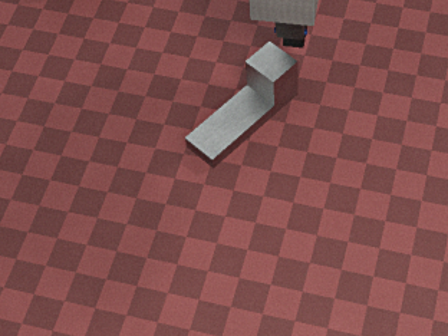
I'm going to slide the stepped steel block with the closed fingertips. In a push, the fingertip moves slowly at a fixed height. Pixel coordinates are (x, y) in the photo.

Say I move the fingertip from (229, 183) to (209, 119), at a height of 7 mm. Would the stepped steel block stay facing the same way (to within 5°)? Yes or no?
No
